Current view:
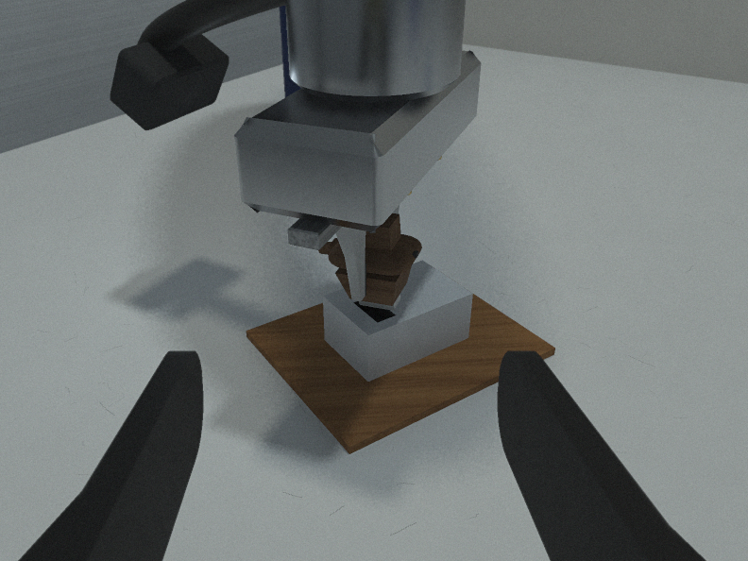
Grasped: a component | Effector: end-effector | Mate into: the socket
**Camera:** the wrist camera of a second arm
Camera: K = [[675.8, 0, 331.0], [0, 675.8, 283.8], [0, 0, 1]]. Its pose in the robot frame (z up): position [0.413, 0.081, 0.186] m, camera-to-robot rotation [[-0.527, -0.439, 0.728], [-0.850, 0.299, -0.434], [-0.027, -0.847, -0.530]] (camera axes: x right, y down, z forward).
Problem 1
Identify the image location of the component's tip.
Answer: (379, 302)
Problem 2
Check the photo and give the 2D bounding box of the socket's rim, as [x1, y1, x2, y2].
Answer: [355, 296, 394, 321]
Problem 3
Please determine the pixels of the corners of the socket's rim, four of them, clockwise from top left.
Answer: (355, 302), (371, 296), (394, 315), (377, 321)
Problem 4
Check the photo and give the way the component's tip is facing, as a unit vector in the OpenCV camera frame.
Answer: [0.12, 0.83, 0.55]
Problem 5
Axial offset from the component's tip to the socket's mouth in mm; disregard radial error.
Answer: 1.9 mm
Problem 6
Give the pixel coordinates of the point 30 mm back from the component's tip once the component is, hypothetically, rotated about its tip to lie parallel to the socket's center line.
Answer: (380, 239)
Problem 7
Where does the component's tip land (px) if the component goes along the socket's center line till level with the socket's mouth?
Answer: (379, 306)
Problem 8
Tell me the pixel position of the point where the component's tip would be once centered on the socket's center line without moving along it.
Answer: (374, 305)
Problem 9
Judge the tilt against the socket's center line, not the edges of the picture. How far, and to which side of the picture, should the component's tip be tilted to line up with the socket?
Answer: 5° to the left
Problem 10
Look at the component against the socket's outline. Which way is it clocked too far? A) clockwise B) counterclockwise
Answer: B
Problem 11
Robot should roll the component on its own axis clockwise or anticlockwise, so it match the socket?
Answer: clockwise
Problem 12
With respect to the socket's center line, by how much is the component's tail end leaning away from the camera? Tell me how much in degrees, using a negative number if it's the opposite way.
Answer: -2
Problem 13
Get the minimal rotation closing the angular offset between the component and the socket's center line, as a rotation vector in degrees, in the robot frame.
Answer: [5, -2, 0]
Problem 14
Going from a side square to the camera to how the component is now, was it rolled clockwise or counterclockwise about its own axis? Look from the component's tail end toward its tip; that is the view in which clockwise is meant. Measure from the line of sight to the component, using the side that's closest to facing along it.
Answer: Clockwise
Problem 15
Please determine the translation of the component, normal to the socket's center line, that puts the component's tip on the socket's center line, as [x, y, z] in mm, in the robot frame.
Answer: [0.0, 2.8, 0.0]
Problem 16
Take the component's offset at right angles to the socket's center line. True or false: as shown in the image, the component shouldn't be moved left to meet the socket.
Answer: False
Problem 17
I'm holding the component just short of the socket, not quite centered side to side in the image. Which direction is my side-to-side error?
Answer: Rightward.
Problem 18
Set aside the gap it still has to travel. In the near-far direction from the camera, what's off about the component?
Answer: It's too far from the camera.
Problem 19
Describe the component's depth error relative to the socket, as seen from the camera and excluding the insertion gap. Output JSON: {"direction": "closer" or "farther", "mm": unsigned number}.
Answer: {"direction": "farther", "mm": 1.6}
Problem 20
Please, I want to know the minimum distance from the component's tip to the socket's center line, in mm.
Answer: 2.8 mm
